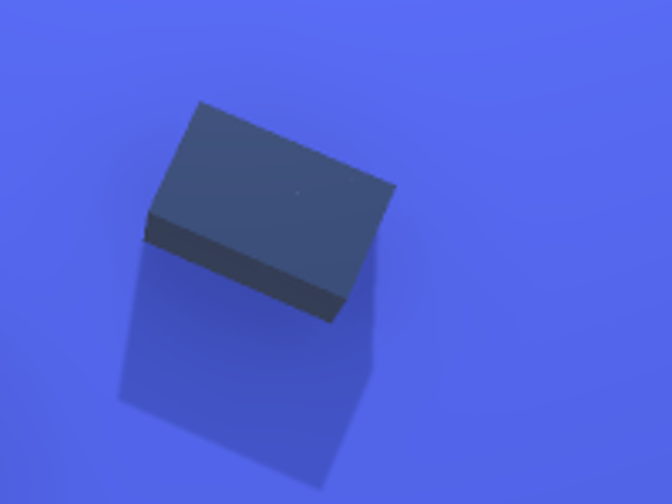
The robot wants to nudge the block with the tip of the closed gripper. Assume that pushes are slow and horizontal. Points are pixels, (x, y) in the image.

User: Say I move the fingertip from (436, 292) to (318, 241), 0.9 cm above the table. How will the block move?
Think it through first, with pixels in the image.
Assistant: In the image, it goes mostly left.
The center of mass is at (266, 214). Projected to the push's height, it's at (265, 218).
The push's line passes through the center of mass.
Pushing left, through the center of mass, slides it with almost no turn.
Answer: It slides along with almost no turn.
